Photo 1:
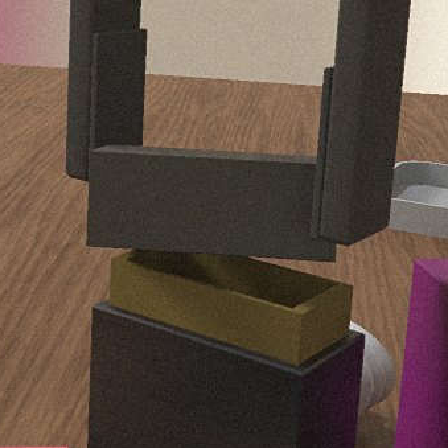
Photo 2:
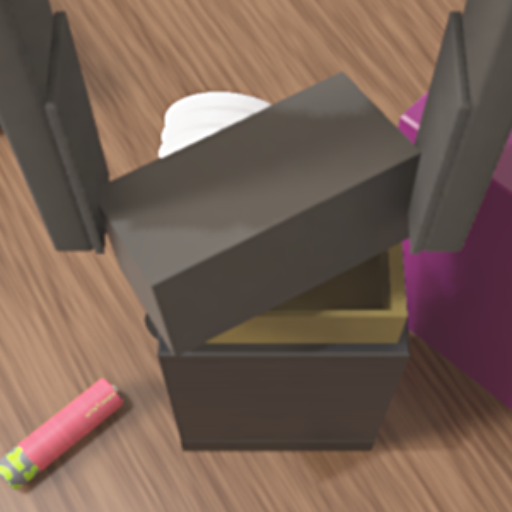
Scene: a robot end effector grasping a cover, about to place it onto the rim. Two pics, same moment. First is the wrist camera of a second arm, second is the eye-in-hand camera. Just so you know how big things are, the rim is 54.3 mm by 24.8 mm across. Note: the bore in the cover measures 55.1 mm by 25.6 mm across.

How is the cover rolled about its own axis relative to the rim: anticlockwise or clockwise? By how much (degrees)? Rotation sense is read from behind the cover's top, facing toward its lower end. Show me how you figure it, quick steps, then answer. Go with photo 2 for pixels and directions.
Across its lower end, its midline runs from (146, 312) to (375, 198)
Matched to the rim, that would run from (135, 262) to (396, 245)
So it's rolled about 29° anticlockwise
=> Anticlockwise, 29°
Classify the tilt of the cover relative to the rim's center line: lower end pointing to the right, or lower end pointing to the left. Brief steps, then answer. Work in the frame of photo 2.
Lower end at (263, 254)
20 mm back along its center line: (254, 181)
If it were straight, that would be at (264, 192)
The difference has a component of 10.5 px to the left
At about 5.11 px/mm, that's 10.5 / 5.11 = 2.1 mm
Its top leans asin(2.1 / 20) = 6° that way, so its lower end points to the right
=> Right
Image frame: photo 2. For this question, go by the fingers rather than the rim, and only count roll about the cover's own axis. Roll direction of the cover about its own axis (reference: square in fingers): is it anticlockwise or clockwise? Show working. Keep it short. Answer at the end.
Across its lower end, its midline runs from (146, 312) to (375, 198)
Square in the fingers, that would run from (134, 263) to (396, 245)
So it's rolled about 29° anticlockwise
=> Anticlockwise
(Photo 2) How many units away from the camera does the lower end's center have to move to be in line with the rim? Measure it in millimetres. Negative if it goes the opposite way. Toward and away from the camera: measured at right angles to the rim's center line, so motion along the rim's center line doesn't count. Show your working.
Photo 2: lower end at (263, 254), rim at (284, 268)
Photo 1: lower end at (214, 245), rim at (230, 271)
Let g be the gap along the axis, d the offset away from photo 2's camera, and s the offset to the right in photo 2
s ≈ -4.9 mm
In photo 2 it looks 2.7 mm out along the axis: 0.56 g + 0.83 d + 0.02 s = 2.7
In photo 1 it looks 6.0 mm out along the axis: 0.94 g + 0.27 d - 0.19 s = 6.0
Solving: g = 5.5 mm, d = -0.3 mm
=> 0.3
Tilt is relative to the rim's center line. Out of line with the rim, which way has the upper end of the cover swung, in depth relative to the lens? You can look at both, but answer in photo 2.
Away from the lens
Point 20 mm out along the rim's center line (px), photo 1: (235, 192)
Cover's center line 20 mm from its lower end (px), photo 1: (218, 164)
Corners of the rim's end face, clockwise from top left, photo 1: (110, 258), (170, 236), (353, 285), (301, 314)
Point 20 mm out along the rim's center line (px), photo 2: (288, 210)
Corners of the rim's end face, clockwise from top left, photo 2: (167, 222), (400, 222), (407, 316), (163, 316)
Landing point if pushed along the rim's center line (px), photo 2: (263, 269)
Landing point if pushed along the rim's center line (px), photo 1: (213, 267)
